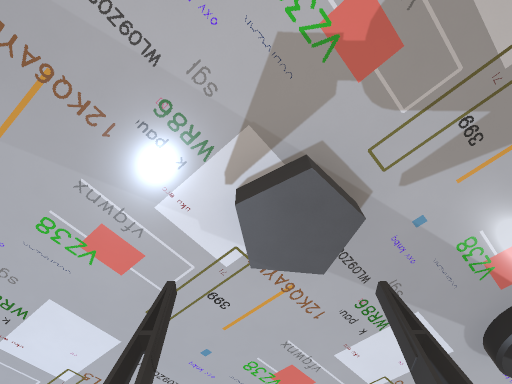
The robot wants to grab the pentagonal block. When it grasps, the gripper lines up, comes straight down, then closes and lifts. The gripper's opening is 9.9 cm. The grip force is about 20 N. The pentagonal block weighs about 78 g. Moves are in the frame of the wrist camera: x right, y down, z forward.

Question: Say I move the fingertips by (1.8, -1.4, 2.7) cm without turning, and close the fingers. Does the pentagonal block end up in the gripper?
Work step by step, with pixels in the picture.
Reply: Open fingertips: (220, 248) and (390, 249)
Their height above the table: 3.6 cm
Way in: clear.
Between the pads: nothing. They close 1.6 cm short of it.
Answer: No.

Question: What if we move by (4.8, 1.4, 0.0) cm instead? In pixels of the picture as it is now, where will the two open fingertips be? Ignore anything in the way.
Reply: (274, 316) and (473, 316)

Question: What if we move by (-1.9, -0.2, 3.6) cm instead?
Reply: (160, 265) and (323, 266)

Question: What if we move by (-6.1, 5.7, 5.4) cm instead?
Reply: (104, 348) and (253, 347)

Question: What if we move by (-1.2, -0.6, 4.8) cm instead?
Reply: (176, 255) and (329, 255)

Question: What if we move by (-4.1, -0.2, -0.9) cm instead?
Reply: (82, 289) and (296, 289)

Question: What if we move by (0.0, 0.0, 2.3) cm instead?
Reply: (186, 275) and (361, 275)
